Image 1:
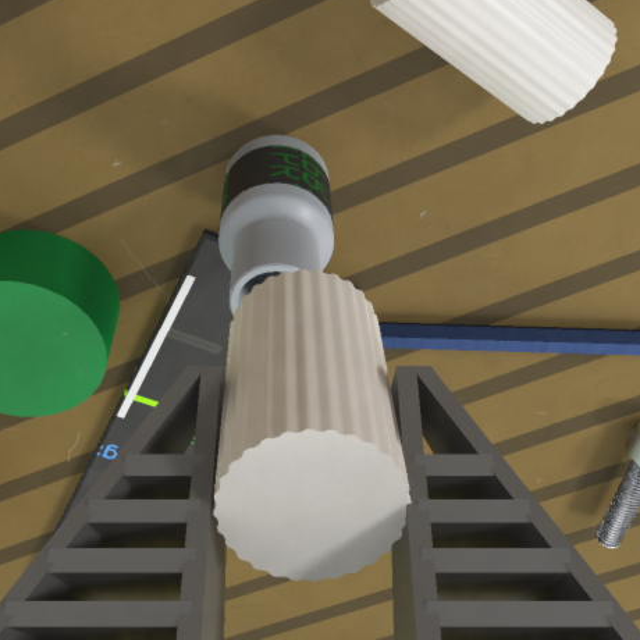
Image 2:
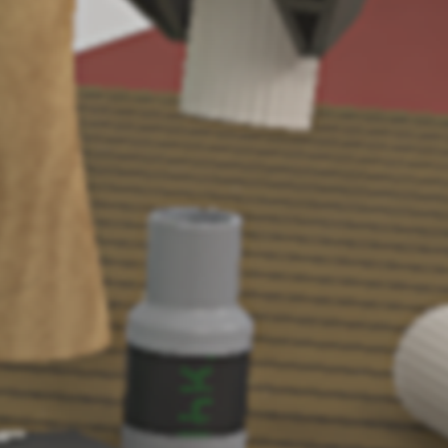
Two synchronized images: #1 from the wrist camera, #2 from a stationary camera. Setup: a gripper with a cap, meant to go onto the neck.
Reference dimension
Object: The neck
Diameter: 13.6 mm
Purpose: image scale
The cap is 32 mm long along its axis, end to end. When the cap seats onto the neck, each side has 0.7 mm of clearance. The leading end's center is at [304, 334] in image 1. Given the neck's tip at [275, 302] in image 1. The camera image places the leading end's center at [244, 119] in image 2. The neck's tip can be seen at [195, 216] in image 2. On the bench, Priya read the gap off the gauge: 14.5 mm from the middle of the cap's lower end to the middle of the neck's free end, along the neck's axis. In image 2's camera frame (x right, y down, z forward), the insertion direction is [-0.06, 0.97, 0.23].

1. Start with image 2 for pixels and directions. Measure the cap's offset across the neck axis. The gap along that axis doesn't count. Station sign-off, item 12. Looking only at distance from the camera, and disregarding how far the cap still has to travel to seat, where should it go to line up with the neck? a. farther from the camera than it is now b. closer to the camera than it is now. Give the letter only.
b
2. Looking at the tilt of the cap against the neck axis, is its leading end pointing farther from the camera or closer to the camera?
Closer
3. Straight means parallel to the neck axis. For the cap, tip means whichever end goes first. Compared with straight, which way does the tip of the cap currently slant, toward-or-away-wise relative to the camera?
Toward the camera
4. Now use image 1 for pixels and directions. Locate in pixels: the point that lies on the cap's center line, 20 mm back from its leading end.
[309, 432]
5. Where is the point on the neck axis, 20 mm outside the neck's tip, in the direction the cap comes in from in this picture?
[274, 398]
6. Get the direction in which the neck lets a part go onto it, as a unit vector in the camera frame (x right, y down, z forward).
[-0.02, -0.55, 0.83]
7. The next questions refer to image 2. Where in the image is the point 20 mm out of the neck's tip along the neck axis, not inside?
[202, 82]
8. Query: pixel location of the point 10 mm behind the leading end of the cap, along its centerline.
[253, 51]
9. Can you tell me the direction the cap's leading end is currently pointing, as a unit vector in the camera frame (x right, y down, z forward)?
[-0.13, 0.98, 0.13]
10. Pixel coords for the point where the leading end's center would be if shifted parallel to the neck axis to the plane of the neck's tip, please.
[239, 215]
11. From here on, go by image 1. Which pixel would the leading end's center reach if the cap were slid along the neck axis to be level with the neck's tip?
[302, 269]
